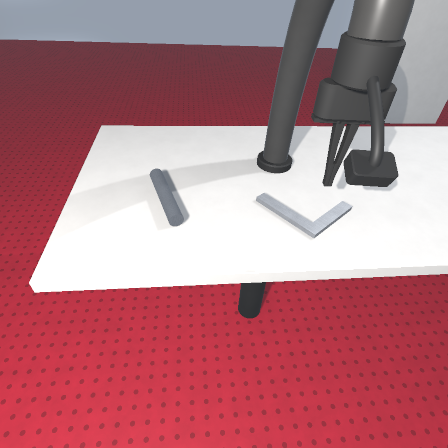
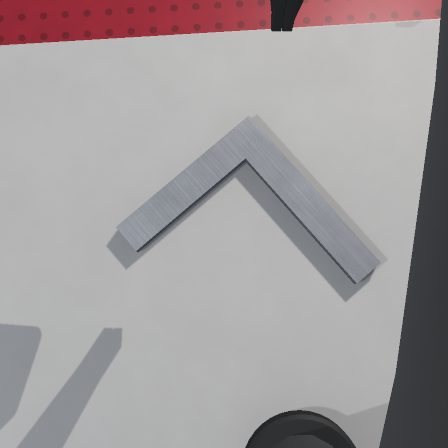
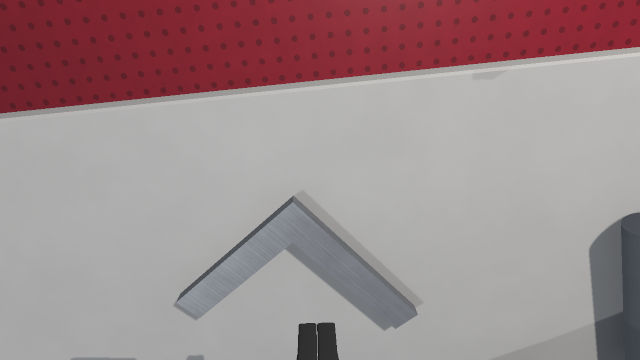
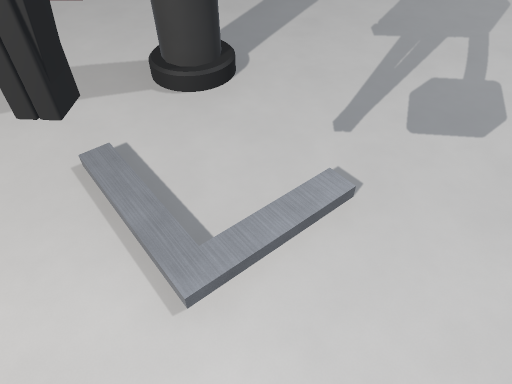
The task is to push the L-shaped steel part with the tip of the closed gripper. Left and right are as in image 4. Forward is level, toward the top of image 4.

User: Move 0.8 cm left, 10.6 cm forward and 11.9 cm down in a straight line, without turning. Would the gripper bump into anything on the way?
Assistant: No.
